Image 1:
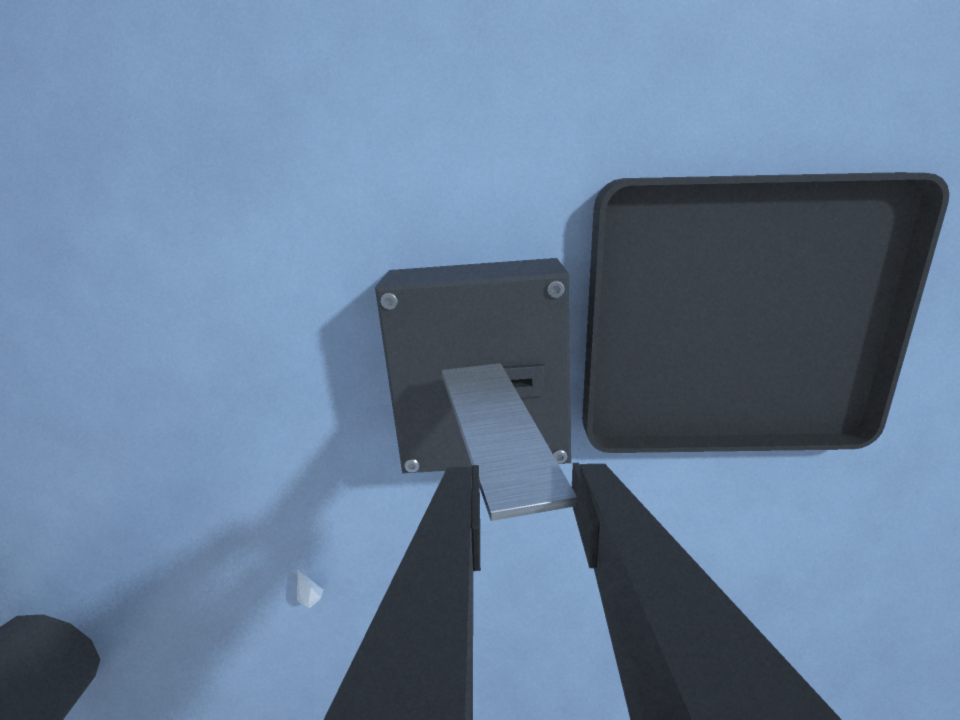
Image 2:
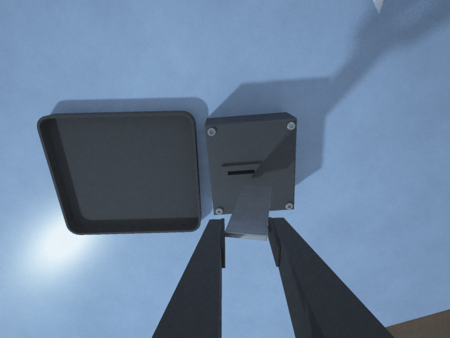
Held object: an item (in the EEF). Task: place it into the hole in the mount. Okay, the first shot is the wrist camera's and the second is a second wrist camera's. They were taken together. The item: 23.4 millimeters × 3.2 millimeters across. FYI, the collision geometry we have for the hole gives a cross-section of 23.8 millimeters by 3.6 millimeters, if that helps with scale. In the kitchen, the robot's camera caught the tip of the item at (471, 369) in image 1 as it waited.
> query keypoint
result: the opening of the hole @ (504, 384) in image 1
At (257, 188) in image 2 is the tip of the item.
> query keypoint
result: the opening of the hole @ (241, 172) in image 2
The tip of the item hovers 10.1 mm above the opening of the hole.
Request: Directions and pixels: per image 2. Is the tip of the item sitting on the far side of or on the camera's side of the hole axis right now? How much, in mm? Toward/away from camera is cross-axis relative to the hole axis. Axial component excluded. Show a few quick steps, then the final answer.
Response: Image 2: tip at (257, 188), hole at (241, 172)
Image 1: tip at (471, 369), hole at (504, 384)
Let g be the gap along the axis, d the offset away from image 2's camera, and s the offset to the right in image 2
s ≈ 9.9 mm
In image 2 it looks 15.9 mm out along the axis: 0.38 g + 0.92 d - 0.06 s = 15.9
In image 1 it looks -6.7 mm out along the axis: 0.4 g - 0.9 d + 0.16 s = -6.7
Solving: g = 10.2 mm, d = 13.7 mm
=> Far side, 13.7 mm

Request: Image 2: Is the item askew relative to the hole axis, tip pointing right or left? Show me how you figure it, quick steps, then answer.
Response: Tip at (257, 188)
50 mm back along its center line: (251, 213)
If it were straight, that would be at (267, 220)
The difference has a component of 14.2 px left
At about 1.51 px/mm, that's 14.2 / 1.51 = 9.4 mm
Its rear end leans asin(9.4 / 50) = 11° that way, so its tip points right
=> Right

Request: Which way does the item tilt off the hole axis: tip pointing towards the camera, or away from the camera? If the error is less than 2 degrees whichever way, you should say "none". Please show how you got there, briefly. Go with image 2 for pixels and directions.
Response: Tip at (257, 188)
50 mm back along its center line: (251, 213)
If it were straight, that would be at (267, 220)
The difference has a component of 10.0 px towards the camera
At about 1.29 px/mm, that's 10.0 / 1.29 = 7.8 mm
Its rear end leans asin(7.8 / 50) = 9° that way, so its tip points away from the camera
=> Away

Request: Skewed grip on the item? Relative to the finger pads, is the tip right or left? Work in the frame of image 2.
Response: Right
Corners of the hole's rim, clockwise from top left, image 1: (475, 382), (532, 378), (532, 386), (475, 390)
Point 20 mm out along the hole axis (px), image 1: (506, 405)
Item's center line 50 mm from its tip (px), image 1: (504, 443)
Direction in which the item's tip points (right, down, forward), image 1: [-0.22, -0.44, 0.87]
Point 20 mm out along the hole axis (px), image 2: (243, 181)
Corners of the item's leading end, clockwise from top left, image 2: (243, 185), (271, 187), (271, 190), (243, 189)
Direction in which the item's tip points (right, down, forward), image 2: [0.21, -0.26, 0.94]
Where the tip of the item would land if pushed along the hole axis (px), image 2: (255, 183)
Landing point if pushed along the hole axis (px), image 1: (472, 360)
